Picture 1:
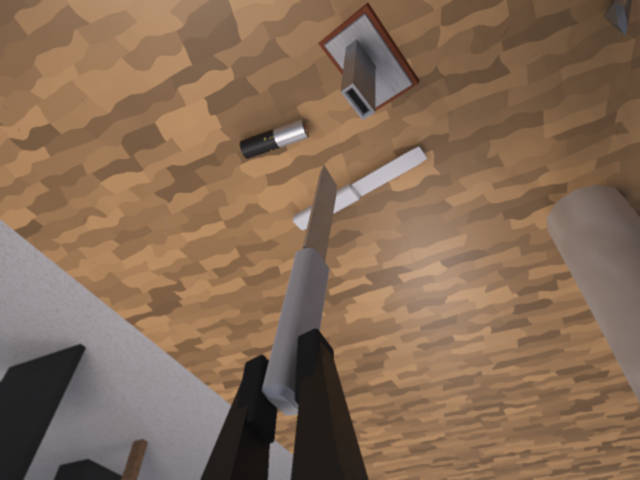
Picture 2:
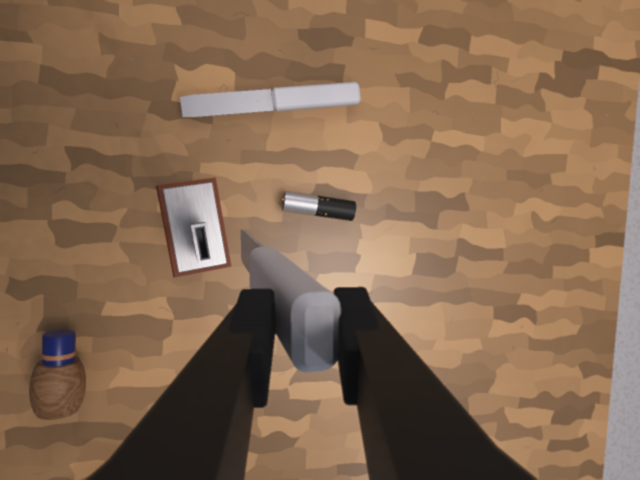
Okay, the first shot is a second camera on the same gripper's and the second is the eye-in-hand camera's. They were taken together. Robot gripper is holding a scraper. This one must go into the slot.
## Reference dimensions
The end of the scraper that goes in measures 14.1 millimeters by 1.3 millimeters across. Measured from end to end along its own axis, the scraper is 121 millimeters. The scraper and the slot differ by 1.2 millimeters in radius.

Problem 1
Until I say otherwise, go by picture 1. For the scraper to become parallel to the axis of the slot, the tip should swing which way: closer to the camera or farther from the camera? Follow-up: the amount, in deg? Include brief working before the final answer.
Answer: If it were straight, the scraper would be seen about 38° from end-on
It's seen about 34° from end-on
Its tail end leans 38 - 34 = 4° closer to the camera, so its tip points farther from the camera
So: closer, 4°

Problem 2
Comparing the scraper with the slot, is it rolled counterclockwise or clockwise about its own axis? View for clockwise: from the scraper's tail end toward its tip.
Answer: clockwise

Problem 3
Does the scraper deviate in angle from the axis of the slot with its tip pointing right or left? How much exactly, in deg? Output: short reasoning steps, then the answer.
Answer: Tip at [330, 175]
50 mm back along its center line: [316, 243]
If it were straight, that would be at [320, 250]
The difference has a component of 4.8 px left
At about 2.46 px/mm, that's 4.8 / 2.46 = 2.0 mm
Its tail end leans asin(2.0 / 50) = 2° that way, so its tip points right
So: right, 2°

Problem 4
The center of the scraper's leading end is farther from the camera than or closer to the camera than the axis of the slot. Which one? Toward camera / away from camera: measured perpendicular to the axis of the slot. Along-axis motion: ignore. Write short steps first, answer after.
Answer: Tip at [330, 175], slot at [358, 102]
Gap along the axis ≈ 54.8 mm
Pushed straight in, it lands at [337, 116]
Its miss has a component of 15.7 px farther from the camera
Scale that way ≈ 1.61 px/mm
Offset = 15.7 / 1.61 = 9.8 mm
So: farther
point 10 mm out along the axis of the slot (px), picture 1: [357, 111]
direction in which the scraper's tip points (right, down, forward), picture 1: [0.13, -0.66, 0.74]
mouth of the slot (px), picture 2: [202, 243]
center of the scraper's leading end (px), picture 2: [241, 243]
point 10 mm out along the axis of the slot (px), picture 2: [203, 244]
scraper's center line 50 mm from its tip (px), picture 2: [259, 264]
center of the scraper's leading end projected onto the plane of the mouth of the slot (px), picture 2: [229, 238]

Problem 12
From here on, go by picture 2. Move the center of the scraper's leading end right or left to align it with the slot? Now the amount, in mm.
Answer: left, 14.3 mm

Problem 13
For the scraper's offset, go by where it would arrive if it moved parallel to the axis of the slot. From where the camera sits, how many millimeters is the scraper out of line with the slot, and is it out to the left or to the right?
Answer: 14.3 mm, to the right

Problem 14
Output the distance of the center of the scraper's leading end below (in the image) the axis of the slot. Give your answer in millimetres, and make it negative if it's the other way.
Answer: -2.6

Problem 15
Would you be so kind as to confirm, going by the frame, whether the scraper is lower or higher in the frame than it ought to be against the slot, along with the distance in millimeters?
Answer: Higher, 2.6 mm
